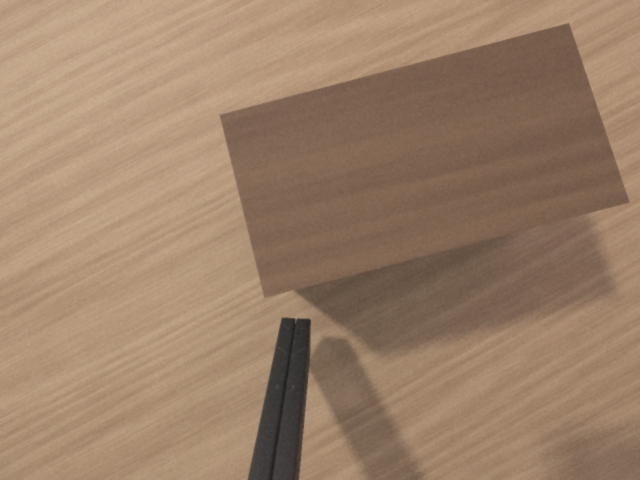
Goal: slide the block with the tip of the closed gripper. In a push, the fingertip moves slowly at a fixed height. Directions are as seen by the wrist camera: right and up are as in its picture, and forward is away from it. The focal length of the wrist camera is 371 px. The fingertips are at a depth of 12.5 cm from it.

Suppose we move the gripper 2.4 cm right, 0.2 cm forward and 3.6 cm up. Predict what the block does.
It slides, and turns clockwise by about 15° (seen from above).

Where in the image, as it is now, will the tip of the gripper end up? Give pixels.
[365, 230]
